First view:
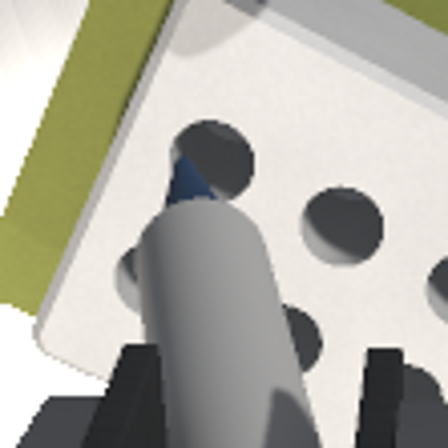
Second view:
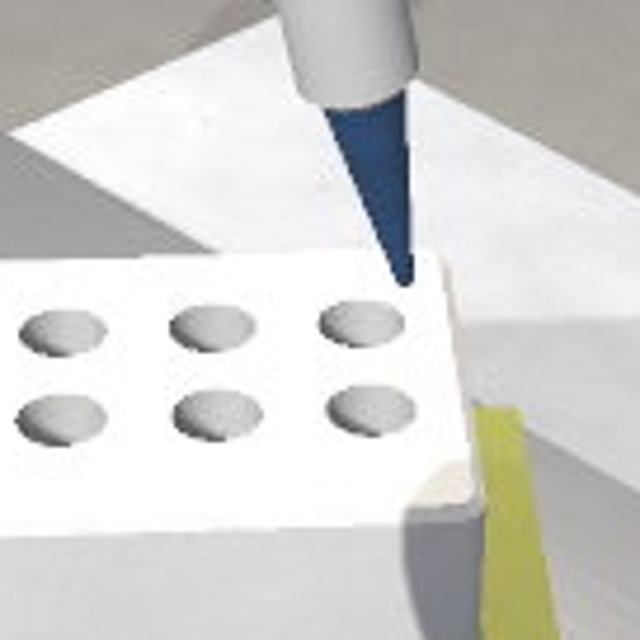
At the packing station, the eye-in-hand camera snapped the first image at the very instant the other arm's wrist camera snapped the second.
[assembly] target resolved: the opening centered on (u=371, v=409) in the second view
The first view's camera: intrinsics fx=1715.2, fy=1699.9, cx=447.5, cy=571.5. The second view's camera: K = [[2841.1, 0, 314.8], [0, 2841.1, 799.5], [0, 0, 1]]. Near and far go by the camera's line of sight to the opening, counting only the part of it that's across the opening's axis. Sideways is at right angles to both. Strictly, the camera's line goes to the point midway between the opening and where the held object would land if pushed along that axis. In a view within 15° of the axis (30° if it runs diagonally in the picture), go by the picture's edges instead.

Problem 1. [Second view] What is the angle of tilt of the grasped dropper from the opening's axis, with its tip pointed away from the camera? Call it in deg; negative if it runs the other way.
4

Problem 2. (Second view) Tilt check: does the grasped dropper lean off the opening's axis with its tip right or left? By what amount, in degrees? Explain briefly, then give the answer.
Tip at (405, 282)
30 mm back along its center line: (345, 19)
If it were straight, that would be at (412, 1)
The difference has a component of 65.8 px left
At about 10.96 px/mm, that's 65.8 / 10.96 = 6.0 mm
Its rear end leans asin(6.0 / 30) = 12° that way, so its tip points right
Final answer: Right, 12 degrees

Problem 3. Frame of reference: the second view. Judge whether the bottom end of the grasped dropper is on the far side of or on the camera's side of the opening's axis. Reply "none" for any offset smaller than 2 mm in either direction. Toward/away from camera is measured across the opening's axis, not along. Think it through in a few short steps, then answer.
The second view: tip at (405, 282), opening at (371, 409)
The first view: tip at (182, 164), opening at (212, 162)
Let g be the gap along the axis, d the offset away from the second view's camera, and s the offset to the right in the second view
s ≈ 3.2 mm
In the second view it looks 12.5 mm out along the axis: 0.82 g + 0.58 d = 12.5
In the first view it looks 1.4 mm out along the axis: 0.34 g + 0.93 d - 0.12 s = 1.4
Solving: g = 18.7 mm, d = -4.9 mm
Final answer: Camera's side
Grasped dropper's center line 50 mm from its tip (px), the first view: (228, 393)
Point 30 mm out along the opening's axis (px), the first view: (171, 258)
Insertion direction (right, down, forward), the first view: [0.01, -0.52, 0.85]
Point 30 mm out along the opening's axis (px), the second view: (375, 155)
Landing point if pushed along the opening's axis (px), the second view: (401, 437)
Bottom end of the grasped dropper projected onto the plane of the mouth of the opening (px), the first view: (207, 111)

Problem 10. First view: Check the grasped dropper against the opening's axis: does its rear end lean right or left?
Right

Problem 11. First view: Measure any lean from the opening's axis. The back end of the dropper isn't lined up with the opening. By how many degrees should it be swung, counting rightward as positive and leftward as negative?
-12°
